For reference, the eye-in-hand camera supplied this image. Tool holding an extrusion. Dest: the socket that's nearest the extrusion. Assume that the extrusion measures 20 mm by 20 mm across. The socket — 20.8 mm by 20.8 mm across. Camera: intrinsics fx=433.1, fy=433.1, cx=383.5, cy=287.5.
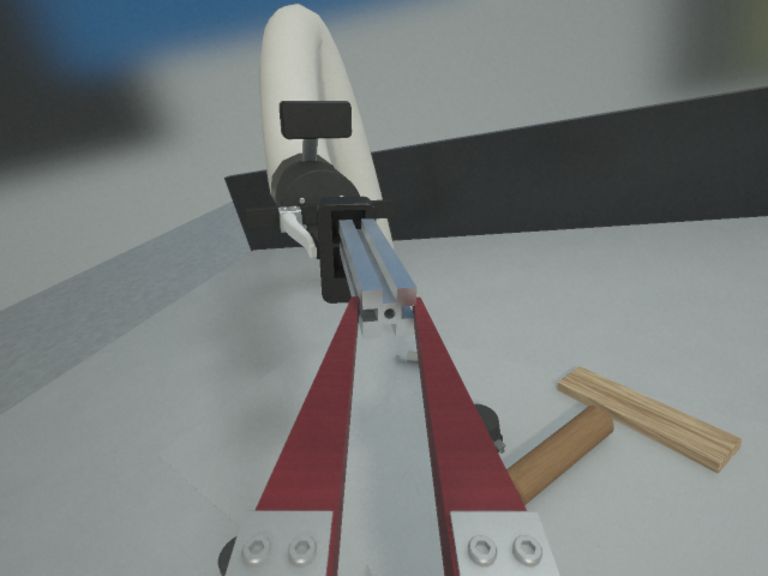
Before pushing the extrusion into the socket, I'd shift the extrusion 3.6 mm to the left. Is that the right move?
Not yet. Swing the extrusion's back end 4 degrees to the left, pivoting on its tip. Then make that move, and slide it straight in.
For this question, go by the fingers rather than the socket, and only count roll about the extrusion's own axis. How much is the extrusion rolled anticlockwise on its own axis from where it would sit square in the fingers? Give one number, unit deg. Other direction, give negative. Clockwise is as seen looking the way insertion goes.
0
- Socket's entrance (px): (348, 226)
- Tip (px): (356, 236)
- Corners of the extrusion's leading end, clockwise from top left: (338, 220), (373, 218), (374, 252), (340, 253)
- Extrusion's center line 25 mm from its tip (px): (362, 250)
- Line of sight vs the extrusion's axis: 18 degrees
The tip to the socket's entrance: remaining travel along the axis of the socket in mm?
Unclear at this size: roughly 17 to 45 mm. A closer look would help.
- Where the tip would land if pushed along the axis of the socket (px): (354, 226)
